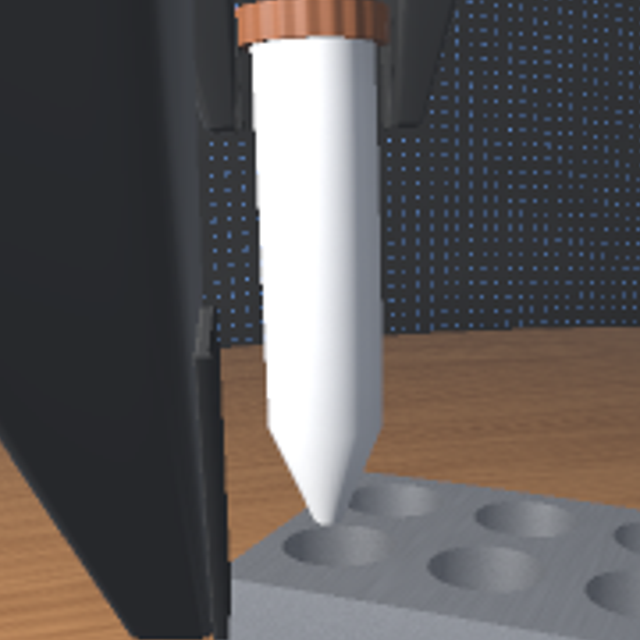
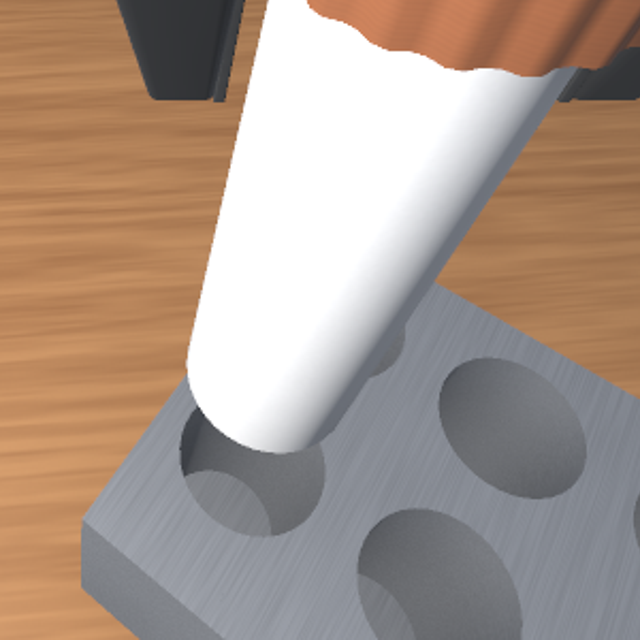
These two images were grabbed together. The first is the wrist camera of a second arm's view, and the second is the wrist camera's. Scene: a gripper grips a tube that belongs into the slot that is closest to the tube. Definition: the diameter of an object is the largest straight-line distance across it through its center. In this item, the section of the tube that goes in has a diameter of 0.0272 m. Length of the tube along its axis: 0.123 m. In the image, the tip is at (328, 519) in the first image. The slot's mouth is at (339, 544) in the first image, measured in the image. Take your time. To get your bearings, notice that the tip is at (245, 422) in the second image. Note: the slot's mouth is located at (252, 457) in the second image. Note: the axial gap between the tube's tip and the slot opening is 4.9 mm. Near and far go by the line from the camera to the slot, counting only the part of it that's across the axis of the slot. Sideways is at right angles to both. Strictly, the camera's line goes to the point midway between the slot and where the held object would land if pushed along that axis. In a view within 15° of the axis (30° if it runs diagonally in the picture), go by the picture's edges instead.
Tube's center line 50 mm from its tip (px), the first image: (322, 318)
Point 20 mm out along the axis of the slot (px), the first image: (338, 466)
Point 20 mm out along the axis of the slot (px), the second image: (271, 420)
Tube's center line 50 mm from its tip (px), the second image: (298, 298)
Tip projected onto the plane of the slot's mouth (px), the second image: (241, 431)
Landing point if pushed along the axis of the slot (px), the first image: (328, 538)
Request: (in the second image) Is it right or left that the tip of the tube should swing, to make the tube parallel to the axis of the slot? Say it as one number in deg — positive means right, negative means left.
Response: -1
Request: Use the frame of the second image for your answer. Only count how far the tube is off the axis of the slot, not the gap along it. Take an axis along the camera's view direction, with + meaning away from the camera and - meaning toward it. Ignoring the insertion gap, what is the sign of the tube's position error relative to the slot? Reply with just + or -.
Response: +
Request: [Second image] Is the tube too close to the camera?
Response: No.
